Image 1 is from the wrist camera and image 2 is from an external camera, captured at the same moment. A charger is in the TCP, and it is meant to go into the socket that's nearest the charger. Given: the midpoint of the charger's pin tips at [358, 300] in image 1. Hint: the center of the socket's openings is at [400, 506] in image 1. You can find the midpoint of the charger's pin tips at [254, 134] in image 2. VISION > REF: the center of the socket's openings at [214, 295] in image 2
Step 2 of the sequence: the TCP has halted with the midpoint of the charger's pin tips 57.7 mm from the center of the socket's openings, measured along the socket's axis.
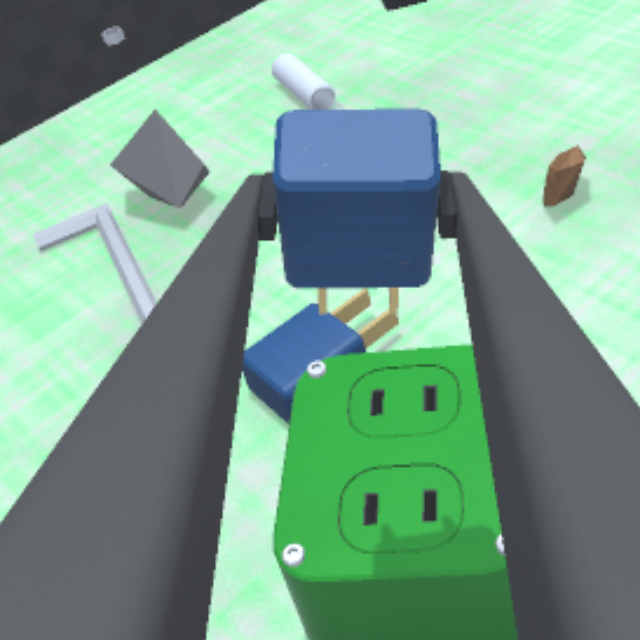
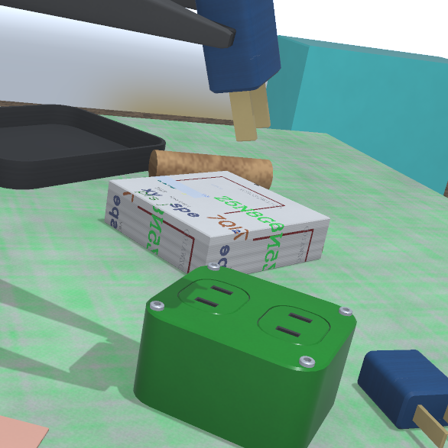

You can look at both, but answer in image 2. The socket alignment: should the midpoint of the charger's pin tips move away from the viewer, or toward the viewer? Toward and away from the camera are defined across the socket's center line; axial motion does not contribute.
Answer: away
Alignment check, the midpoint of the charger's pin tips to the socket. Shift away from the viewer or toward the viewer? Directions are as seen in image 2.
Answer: away
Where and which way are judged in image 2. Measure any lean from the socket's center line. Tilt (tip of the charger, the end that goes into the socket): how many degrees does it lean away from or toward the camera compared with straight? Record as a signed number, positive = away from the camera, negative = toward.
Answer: 5°
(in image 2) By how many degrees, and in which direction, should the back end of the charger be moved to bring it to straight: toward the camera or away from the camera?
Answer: 5°, away from the camera
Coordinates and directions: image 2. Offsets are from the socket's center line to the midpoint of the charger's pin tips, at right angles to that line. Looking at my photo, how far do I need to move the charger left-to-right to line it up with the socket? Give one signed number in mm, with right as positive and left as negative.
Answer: -3 mm
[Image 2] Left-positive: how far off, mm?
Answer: -3 mm
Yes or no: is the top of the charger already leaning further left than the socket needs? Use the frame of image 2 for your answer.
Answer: yes
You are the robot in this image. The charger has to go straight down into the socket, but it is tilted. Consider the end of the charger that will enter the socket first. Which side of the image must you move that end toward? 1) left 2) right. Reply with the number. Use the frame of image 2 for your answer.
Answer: 1
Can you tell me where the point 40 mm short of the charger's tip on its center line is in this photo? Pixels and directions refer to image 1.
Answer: [356, 165]
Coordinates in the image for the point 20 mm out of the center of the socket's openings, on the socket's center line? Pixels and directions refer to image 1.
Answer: [384, 446]
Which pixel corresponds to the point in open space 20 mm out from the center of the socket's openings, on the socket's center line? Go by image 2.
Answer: [224, 242]
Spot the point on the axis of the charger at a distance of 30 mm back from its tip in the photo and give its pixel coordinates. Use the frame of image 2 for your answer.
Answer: [240, 34]
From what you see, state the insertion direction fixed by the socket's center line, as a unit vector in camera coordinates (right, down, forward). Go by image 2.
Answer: [-0.15, 0.91, 0.40]
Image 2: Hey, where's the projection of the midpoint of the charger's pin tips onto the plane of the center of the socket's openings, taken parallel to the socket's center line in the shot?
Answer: [221, 300]
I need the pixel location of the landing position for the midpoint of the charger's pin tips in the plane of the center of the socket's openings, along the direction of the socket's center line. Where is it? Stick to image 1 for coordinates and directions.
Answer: [406, 493]
